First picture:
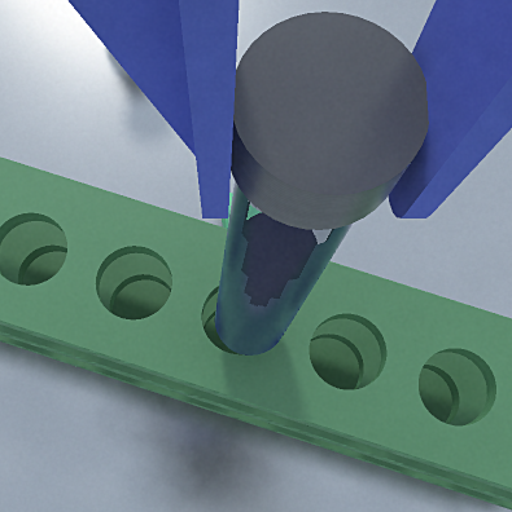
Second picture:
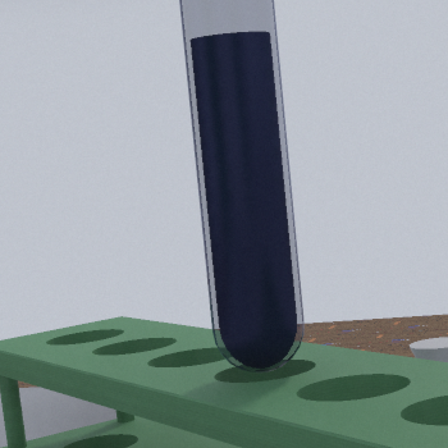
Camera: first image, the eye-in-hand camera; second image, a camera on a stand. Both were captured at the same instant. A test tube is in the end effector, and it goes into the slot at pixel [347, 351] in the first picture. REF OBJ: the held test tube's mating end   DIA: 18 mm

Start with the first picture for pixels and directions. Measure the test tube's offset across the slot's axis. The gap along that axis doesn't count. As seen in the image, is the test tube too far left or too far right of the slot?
Too far left
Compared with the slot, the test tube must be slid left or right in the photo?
Right
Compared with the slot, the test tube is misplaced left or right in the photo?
Left
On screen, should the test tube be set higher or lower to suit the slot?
lower
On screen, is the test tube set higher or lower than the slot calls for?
higher
